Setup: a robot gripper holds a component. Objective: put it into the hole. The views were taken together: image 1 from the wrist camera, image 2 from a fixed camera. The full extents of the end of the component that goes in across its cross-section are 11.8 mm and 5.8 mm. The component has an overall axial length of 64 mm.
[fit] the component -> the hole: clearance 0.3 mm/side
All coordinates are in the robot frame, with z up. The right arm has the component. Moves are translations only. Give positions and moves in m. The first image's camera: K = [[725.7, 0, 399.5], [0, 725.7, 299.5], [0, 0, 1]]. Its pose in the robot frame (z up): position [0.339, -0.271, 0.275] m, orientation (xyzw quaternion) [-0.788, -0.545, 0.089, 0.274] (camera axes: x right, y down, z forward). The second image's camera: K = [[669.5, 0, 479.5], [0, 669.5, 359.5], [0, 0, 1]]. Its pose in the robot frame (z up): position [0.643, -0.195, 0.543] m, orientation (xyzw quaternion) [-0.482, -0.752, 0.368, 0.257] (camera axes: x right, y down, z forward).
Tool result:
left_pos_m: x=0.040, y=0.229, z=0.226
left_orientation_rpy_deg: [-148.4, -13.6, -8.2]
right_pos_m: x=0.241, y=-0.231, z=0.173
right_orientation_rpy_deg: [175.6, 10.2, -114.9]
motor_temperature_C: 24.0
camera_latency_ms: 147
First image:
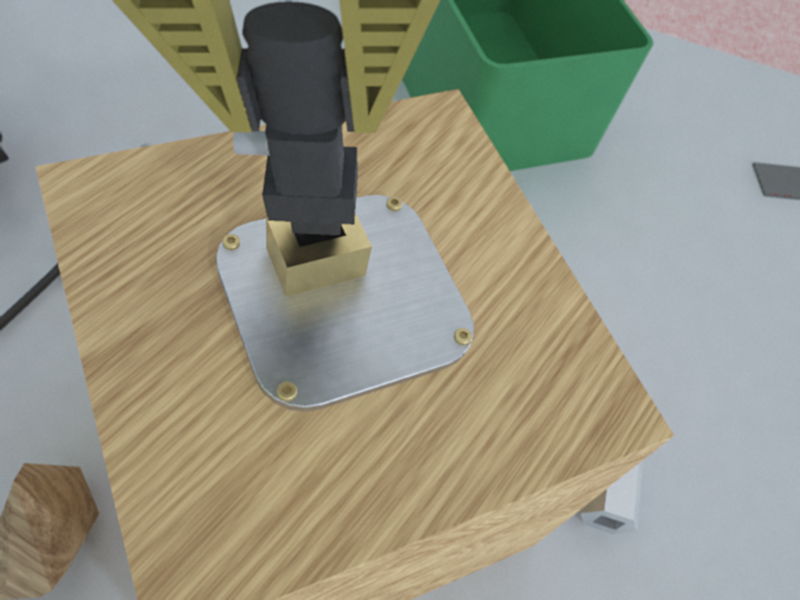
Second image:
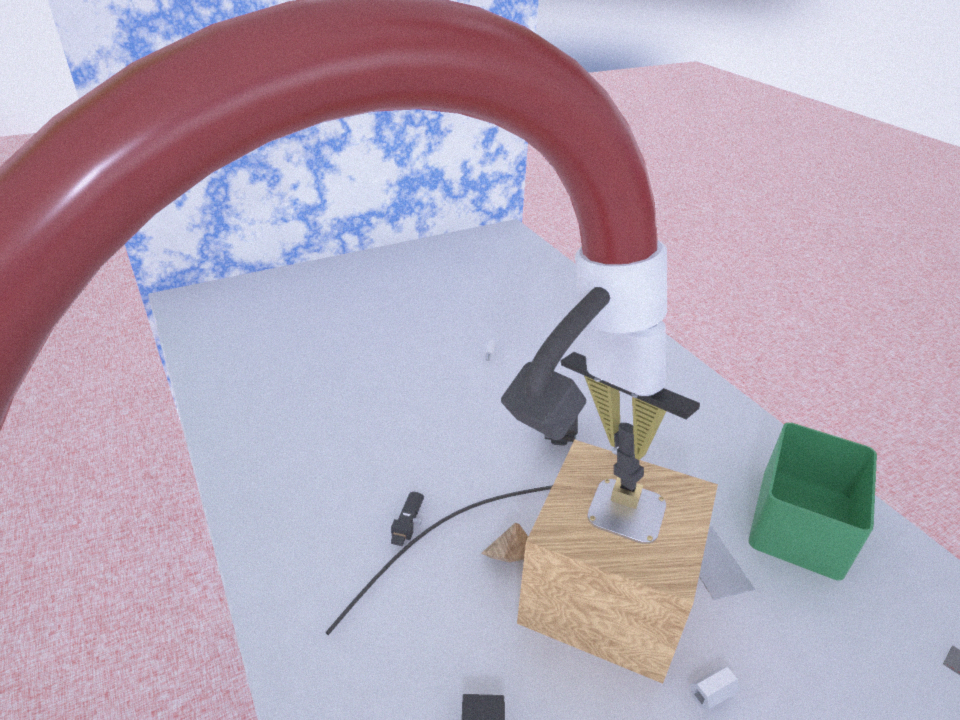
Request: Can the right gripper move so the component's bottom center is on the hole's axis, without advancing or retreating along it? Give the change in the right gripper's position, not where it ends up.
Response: x=0.001, y=0.000, z=0.000
